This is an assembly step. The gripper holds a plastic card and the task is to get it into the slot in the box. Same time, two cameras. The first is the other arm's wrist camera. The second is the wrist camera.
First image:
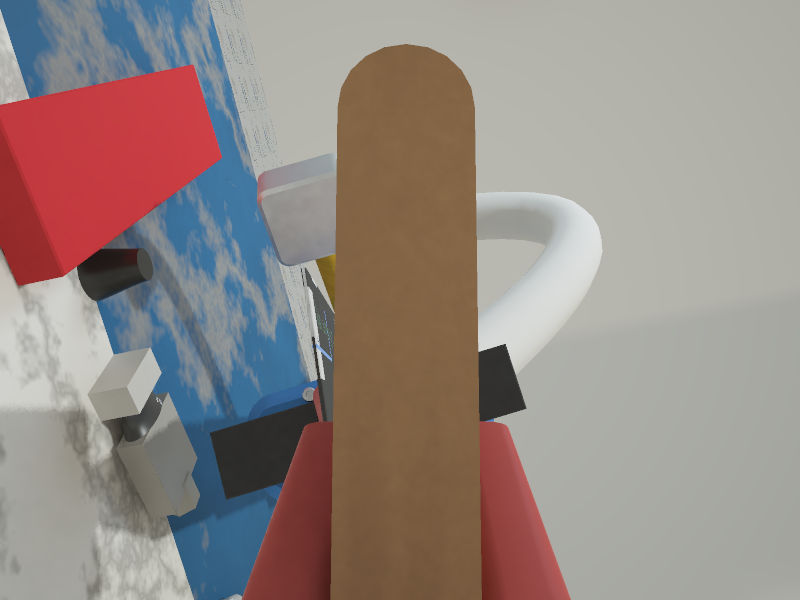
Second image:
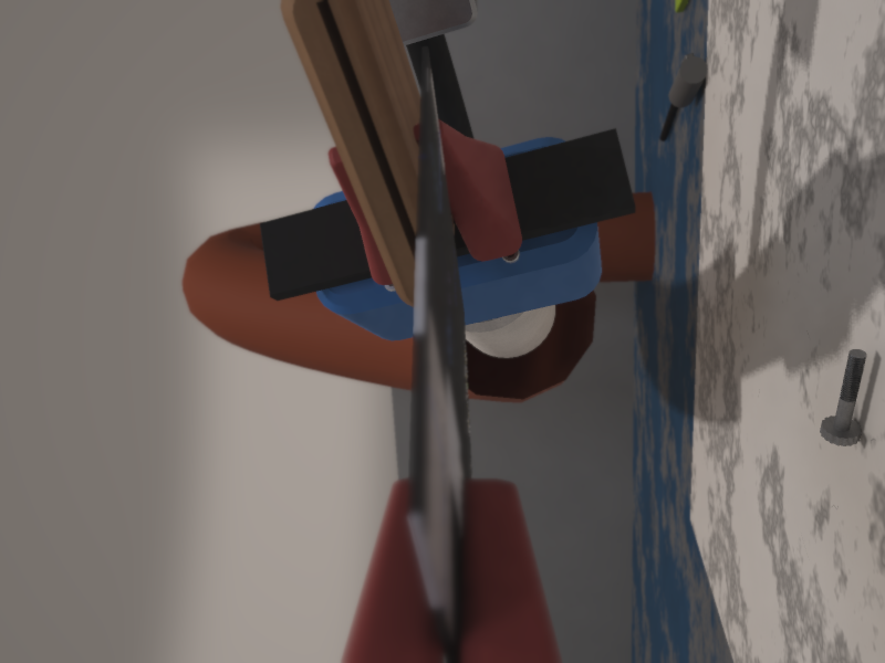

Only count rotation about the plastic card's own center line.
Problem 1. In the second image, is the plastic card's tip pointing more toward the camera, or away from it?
Away
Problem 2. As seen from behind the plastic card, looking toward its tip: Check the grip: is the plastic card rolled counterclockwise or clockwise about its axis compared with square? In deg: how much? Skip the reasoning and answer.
Counterclockwise, 7°
